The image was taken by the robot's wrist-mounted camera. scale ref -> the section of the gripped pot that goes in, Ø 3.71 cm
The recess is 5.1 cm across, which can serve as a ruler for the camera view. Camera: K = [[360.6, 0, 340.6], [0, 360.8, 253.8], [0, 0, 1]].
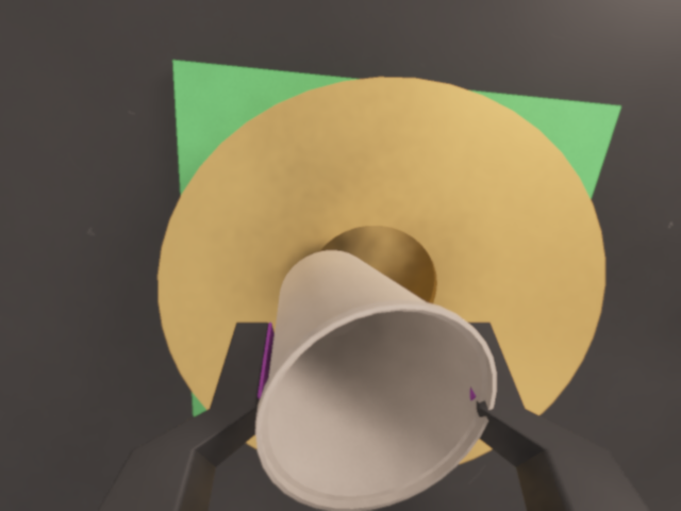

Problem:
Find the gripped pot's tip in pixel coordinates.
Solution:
(328, 296)
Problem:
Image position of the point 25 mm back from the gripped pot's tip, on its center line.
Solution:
(344, 330)
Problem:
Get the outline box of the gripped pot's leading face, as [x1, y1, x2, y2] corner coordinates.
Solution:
[279, 250, 374, 339]
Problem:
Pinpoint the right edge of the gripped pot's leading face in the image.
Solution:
(374, 289)
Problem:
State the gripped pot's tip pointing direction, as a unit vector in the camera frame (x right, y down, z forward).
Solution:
[-0.23, -0.32, 0.92]
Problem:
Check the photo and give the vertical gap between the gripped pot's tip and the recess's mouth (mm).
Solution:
4.5
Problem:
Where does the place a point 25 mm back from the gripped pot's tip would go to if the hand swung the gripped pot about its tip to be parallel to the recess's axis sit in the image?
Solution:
(325, 332)
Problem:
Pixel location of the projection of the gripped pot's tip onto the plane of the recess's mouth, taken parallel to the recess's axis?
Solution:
(328, 291)
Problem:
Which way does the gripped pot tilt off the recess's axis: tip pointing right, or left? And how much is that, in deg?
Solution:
13.4° left
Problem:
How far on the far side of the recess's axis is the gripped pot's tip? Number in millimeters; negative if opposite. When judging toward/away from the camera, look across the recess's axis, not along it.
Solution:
0.5
